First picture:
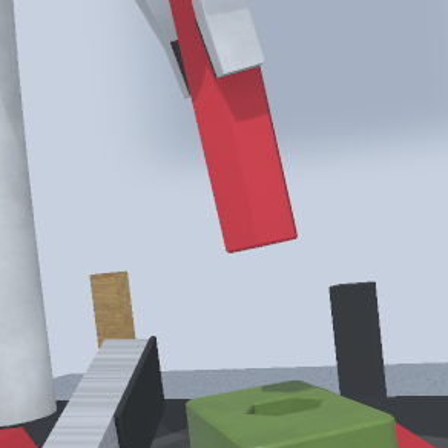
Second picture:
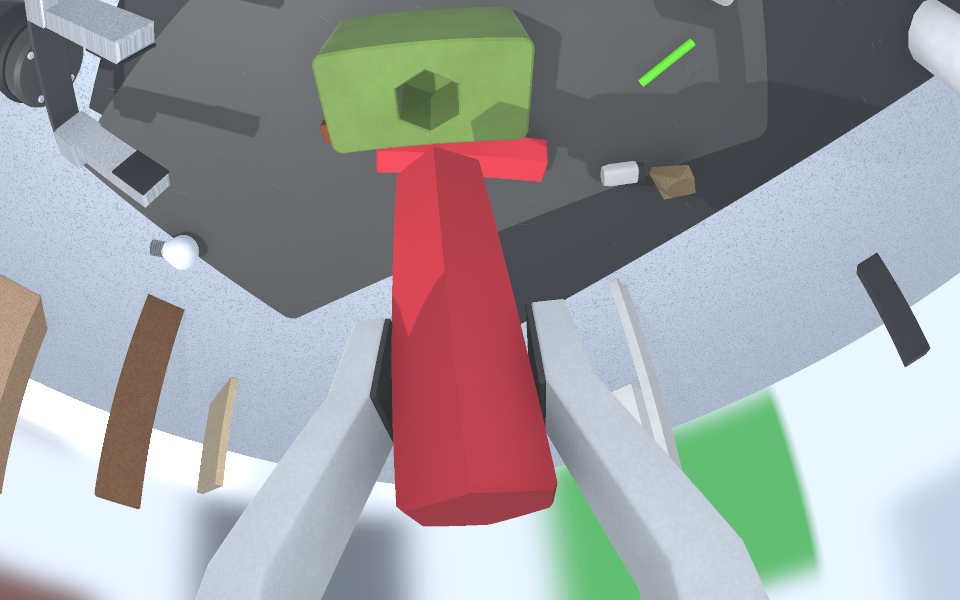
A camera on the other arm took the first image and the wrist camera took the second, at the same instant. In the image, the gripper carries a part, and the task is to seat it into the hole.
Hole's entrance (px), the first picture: (284, 405)
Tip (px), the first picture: (263, 245)
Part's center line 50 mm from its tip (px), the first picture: (239, 140)
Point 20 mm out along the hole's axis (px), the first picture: (280, 363)
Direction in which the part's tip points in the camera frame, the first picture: [0.21, 0.98, 0.06]
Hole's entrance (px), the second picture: (427, 102)
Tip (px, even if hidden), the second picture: (441, 185)
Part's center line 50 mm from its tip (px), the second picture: (450, 270)
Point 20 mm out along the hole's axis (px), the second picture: (427, 119)
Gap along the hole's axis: 75.0 mm
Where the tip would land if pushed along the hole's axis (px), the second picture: (439, 101)
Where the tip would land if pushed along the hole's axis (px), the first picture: (280, 403)
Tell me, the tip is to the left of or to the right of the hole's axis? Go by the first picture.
Left
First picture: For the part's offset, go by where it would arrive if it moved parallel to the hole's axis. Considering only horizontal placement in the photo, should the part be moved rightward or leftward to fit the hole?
It should be moved rightward.
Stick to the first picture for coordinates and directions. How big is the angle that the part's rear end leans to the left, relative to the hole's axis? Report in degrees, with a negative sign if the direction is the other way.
6
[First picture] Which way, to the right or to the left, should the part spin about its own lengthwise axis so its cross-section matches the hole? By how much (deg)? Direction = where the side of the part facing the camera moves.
Left, 6 degrees
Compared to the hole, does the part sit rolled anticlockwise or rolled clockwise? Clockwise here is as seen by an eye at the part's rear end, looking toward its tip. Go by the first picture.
Anticlockwise
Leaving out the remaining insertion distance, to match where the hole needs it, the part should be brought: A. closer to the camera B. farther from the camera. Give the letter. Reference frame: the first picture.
A
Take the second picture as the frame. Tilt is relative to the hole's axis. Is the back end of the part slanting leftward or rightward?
It slants rightward.
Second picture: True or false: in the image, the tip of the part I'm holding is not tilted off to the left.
False
